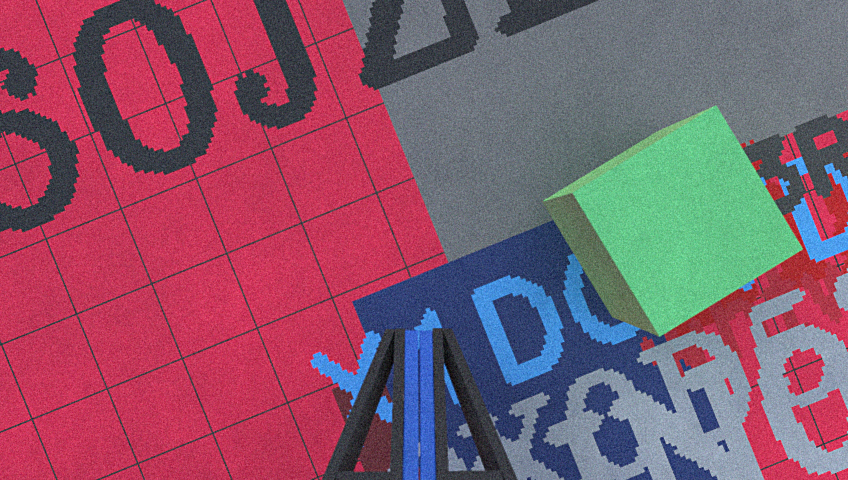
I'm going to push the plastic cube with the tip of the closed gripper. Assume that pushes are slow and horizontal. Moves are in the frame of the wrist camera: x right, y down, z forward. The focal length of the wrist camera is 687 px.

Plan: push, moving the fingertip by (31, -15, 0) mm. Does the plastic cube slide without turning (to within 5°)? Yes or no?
Yes
